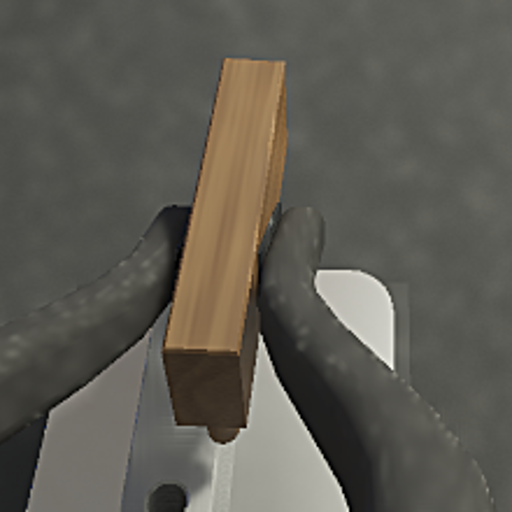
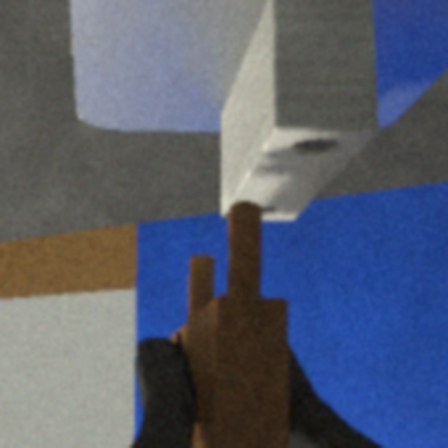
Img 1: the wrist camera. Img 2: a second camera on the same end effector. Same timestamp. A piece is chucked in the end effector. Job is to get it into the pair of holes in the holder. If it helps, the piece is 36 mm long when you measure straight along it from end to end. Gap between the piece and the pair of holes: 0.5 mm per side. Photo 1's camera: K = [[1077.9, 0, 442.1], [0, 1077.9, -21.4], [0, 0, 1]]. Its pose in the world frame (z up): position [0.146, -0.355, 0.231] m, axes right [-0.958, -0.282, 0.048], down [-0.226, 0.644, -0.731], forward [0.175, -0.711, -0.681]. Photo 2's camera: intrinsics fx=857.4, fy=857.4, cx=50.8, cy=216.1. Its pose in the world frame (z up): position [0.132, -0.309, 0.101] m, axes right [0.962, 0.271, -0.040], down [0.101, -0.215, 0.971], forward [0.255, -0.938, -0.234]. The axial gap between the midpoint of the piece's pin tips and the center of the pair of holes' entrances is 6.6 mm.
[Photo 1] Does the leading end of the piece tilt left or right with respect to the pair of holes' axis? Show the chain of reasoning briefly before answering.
Leading end at [242, 318]
30 mm back along its center line: [232, 214]
If it were straight, that would be at [225, 211]
The difference has a component of 5.9 px right
At about 7.11 px/mm, that's 5.9 / 7.11 = 0.8 mm
Its back end leans asin(0.8 / 30) = 2° that way, so its leading end points left
So: Left
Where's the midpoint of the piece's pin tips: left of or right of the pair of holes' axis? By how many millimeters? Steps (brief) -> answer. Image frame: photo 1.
Leading end at [242, 318], pair of holes at [183, 384]
Gap along the axis ≈ 6.6 mm
Pushed straight in, it lands at [245, 338]
Its miss has a component of 69.7 px right
Scale that way ≈ 6.31 px/mm
Offset = 69.7 / 6.31 = 11.0 mm
So: Right, 11.0 mm
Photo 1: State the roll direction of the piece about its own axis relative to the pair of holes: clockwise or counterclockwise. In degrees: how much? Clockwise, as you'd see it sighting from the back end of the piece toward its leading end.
Clockwise, 3 degrees
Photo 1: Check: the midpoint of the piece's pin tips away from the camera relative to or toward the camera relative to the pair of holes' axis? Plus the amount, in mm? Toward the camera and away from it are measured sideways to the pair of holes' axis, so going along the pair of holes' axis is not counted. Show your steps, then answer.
Photo 1: leading end at [242, 318], pair of holes at [183, 384]
Photo 2: leading end at [221, 233], pair of holes at [286, 183]
Let g be the gap along the axis, d the offset away from photo 1's camera, and s the offset to the right in photo 1
s ≈ 11.0 mm
In photo 1 it looks 6.9 mm out along the axis: 0.47 g + 0.88 d - 0.05 s = 6.9
In photo 2 it looks 7.9 mm out along the axis: 0.96 g + 0.27 d + 0.02 s = 7.9
Solving: g = 6.6 mm, d = 4.9 mm
So: Away, 4.9 mm
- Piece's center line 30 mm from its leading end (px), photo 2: [216, 417]
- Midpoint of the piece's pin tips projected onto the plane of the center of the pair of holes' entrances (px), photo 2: [221, 194]
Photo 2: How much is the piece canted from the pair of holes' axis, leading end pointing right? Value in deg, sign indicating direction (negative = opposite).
2
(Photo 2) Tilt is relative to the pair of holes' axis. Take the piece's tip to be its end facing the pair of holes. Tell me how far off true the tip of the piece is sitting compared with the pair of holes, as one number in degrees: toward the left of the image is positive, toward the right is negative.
-2°
